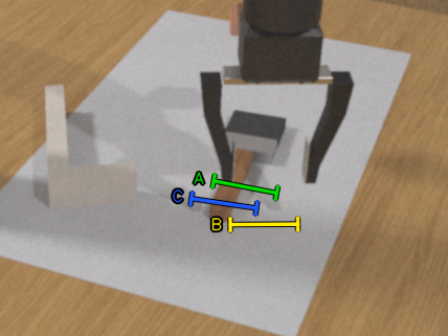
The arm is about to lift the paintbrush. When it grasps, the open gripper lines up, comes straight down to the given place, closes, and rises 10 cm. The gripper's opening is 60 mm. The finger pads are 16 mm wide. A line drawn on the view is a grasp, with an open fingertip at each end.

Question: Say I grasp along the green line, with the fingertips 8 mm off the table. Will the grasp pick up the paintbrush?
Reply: Yes.
